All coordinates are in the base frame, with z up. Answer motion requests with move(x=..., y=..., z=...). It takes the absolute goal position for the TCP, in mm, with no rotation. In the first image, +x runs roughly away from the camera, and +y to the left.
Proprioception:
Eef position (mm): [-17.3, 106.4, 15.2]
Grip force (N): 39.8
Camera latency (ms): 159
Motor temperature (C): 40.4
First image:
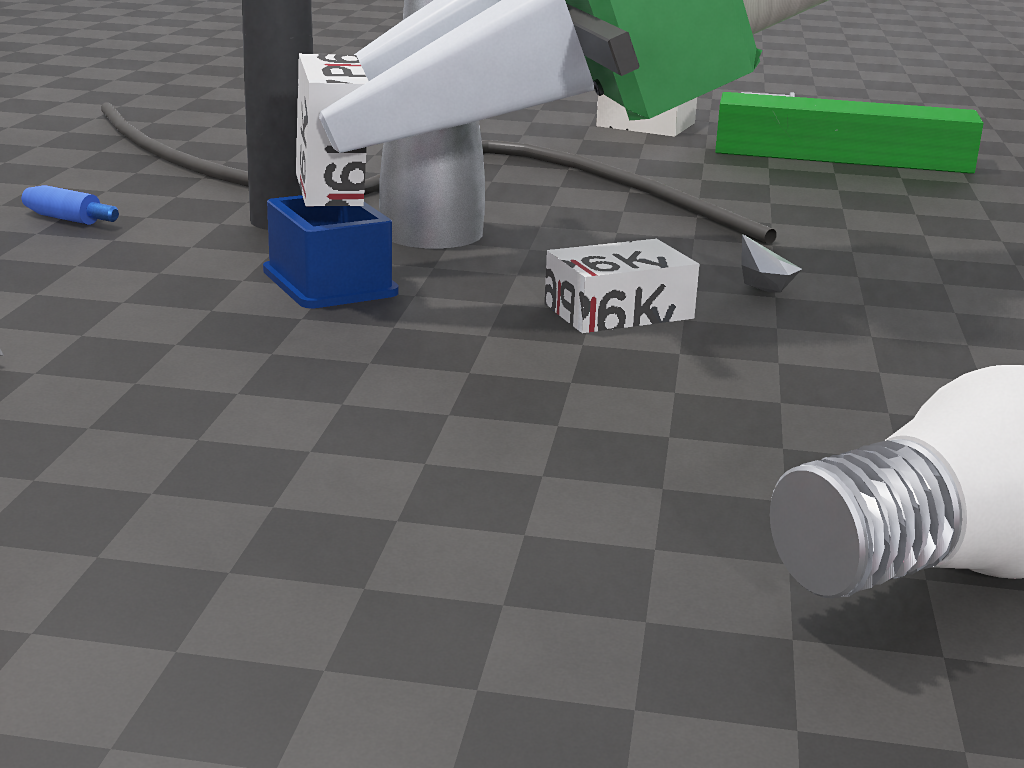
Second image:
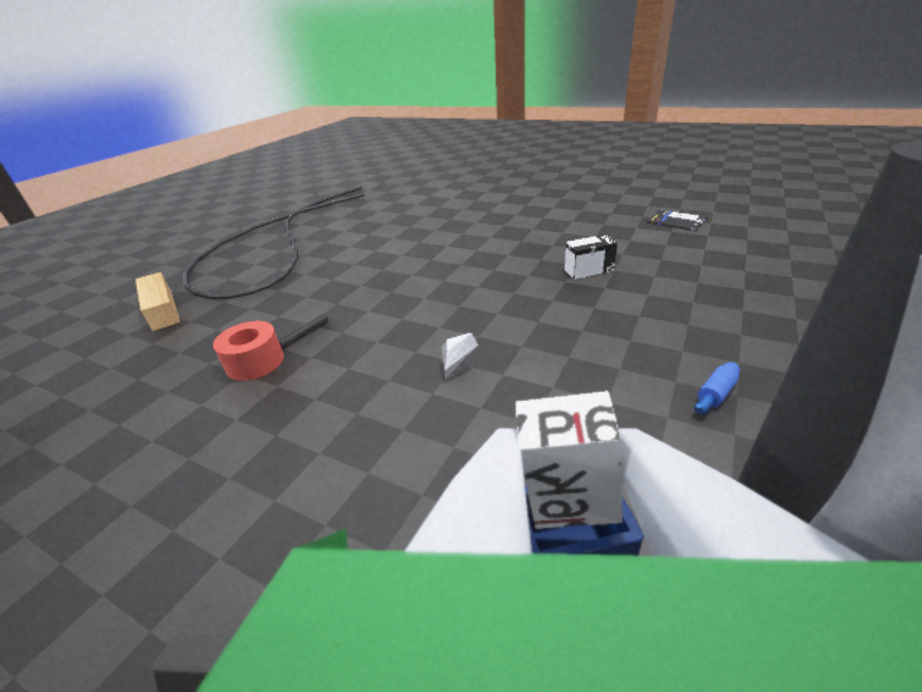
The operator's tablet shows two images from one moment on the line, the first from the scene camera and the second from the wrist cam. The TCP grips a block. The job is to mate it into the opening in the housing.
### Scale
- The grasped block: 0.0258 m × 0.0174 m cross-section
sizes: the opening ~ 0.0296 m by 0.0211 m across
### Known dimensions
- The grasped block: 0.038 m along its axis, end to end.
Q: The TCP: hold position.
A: move(x=-17.3, y=106.4, z=15.2)
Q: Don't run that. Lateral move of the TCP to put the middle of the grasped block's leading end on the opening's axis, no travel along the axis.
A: move(x=-17.5, y=106.7, z=15.2)
